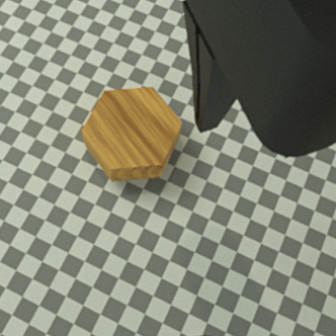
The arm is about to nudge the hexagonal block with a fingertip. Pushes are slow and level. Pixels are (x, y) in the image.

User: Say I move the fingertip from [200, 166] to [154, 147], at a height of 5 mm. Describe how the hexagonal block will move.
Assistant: It slides along with almost no turn.
